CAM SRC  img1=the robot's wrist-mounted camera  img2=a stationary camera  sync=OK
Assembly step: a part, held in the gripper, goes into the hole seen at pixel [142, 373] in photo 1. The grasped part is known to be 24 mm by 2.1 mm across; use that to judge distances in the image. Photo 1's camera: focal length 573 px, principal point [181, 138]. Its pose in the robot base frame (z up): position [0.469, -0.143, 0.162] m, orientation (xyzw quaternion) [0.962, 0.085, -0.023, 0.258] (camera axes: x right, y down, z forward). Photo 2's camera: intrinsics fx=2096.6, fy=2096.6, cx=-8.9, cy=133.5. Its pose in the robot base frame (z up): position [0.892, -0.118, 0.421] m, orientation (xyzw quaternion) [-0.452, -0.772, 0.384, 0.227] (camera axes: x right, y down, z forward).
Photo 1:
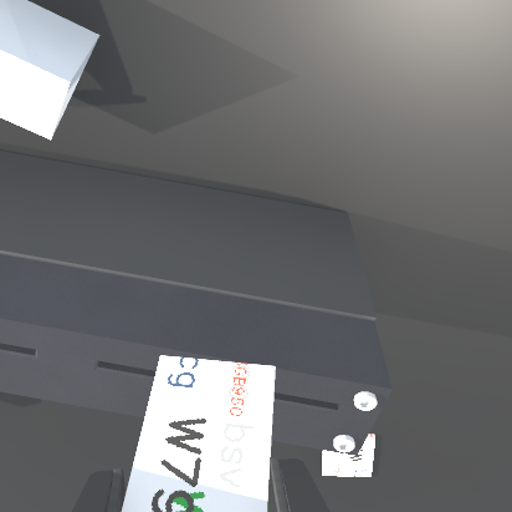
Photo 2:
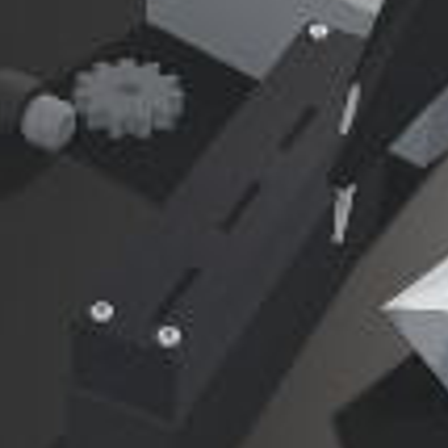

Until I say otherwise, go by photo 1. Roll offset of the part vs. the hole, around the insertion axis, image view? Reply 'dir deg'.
ccw 14.4
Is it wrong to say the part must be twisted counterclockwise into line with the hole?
Yes
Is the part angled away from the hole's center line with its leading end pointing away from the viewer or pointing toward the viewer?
toward
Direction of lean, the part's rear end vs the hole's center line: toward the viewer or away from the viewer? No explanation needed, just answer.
away
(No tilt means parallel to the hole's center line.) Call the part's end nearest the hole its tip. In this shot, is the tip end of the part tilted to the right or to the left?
It's tilted to the right.
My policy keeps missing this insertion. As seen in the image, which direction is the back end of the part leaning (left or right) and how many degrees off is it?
Left, 5.1 degrees
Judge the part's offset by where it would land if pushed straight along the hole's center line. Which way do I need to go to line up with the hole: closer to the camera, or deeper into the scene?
Deeper into the scene.
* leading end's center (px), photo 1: [216, 363]
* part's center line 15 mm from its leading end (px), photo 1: [206, 432]
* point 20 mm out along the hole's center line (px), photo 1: [129, 444]
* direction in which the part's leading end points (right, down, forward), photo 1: [0.18, -0.55, 0.82]
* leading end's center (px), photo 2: [343, 216]
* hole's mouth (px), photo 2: [241, 205]
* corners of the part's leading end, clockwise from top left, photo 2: [344, 191], [352, 192], [341, 242], [333, 241]
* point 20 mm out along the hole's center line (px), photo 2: [246, 147]
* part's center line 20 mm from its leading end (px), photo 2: [347, 149]
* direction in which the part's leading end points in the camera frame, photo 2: [0.03, 0.86, 0.51]
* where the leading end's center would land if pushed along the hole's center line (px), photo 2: [335, 275]
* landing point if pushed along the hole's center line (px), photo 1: [219, 293]
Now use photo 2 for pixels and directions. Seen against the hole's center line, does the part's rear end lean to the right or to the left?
left
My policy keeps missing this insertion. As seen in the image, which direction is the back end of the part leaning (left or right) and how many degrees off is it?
Left, 3.1 degrees
